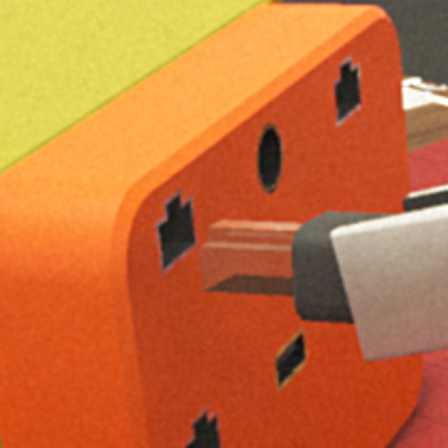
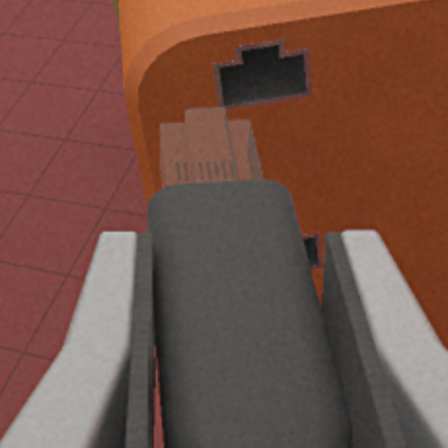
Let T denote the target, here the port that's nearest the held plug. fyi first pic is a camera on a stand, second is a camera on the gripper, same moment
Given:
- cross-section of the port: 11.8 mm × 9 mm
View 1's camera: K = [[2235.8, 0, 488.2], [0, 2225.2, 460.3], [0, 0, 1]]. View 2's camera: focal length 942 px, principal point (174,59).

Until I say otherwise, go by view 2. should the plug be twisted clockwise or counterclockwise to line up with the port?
counterclockwise
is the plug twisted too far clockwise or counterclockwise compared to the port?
clockwise
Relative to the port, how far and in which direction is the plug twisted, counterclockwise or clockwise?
It's twisted 8° clockwise.
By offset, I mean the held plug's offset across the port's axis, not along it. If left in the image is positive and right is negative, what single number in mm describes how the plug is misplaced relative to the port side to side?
+9.5 mm
